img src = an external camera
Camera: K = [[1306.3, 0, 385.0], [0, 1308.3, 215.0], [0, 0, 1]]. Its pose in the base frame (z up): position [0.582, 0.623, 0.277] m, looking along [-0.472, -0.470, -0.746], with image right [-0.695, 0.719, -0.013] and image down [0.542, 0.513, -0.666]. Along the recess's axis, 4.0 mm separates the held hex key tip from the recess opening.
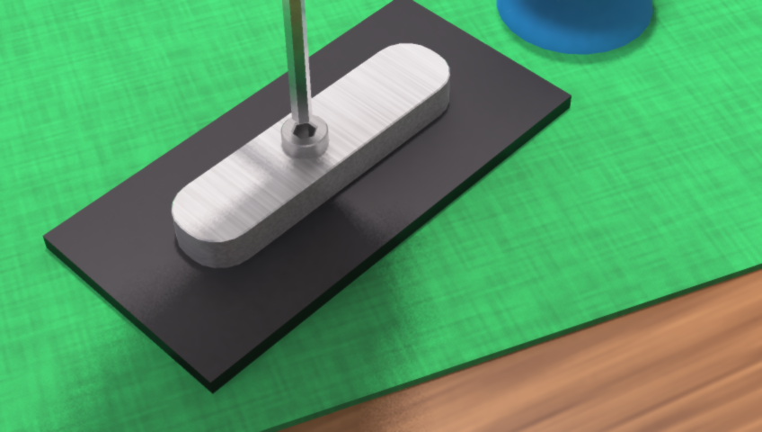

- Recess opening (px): (304, 129)
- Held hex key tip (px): (302, 117)
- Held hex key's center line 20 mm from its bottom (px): (298, 65)
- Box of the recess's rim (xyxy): [293, 121, 315, 137]
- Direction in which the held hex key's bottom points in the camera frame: [0.00, 0.64, 0.77]
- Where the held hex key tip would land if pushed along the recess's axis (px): (303, 127)
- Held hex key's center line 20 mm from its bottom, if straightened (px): (297, 63)
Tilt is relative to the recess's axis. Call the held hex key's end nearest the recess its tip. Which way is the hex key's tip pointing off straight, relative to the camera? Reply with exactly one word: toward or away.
away
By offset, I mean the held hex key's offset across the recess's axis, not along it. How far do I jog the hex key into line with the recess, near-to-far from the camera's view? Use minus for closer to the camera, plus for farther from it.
-0.6 mm
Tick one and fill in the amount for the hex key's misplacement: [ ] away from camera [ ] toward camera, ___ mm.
Away from camera, 0.6 mm
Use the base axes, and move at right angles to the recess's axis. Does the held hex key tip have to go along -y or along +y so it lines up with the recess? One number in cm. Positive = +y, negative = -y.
0.07
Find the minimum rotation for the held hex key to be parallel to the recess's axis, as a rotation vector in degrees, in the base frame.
[2, -1, 0]
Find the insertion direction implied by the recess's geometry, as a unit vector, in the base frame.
[0.00, 0.00, -1.00]
